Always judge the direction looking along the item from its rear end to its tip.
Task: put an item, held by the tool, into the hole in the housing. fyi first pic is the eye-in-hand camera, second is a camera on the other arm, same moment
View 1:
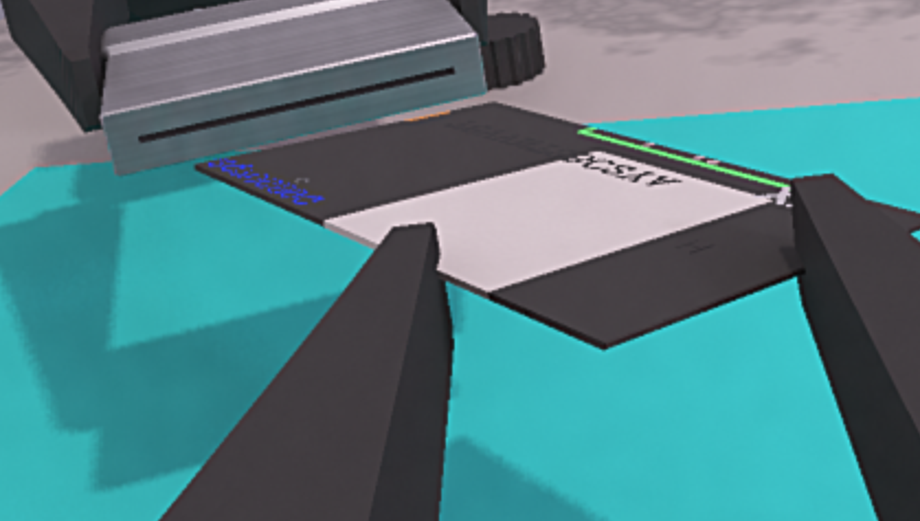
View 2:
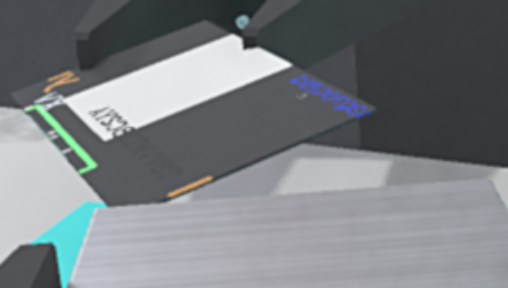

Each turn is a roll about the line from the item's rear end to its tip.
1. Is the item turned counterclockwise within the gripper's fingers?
no
